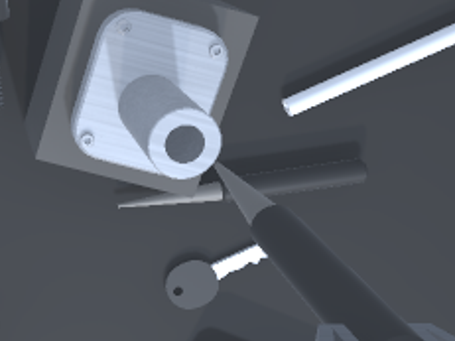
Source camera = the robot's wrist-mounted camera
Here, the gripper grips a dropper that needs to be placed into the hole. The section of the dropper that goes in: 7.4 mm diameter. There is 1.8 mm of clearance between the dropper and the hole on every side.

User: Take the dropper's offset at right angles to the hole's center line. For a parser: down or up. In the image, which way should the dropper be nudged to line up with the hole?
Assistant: down

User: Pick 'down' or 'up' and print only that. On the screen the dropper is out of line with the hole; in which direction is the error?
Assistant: up
